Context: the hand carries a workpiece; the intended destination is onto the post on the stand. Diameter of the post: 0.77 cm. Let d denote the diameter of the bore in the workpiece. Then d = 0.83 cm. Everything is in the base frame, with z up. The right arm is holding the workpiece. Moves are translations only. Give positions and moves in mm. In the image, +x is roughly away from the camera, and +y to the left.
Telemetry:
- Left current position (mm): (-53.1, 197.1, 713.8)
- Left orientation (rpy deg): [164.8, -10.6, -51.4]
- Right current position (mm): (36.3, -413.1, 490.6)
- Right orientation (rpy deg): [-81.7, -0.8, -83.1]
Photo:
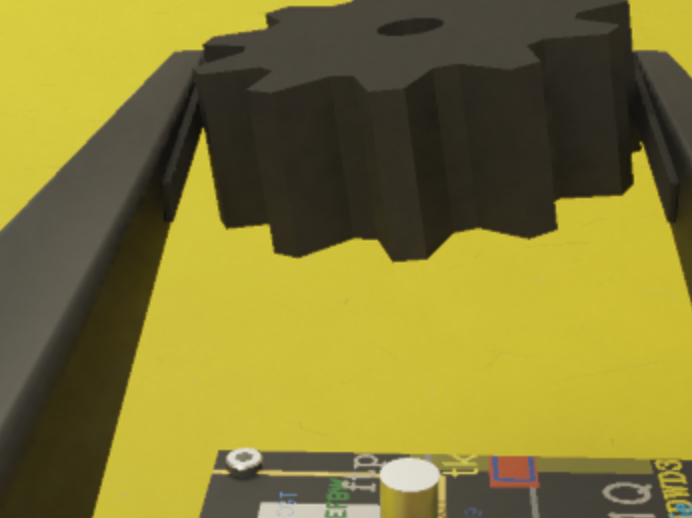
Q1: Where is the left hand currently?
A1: (-53.1, 197.1, 713.8)

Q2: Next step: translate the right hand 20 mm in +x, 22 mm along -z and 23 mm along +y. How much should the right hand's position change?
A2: (20.0, 23.0, -22.0)

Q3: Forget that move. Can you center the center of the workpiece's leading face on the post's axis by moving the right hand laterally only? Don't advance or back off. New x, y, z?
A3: (31.4, -411.7, 490.6)
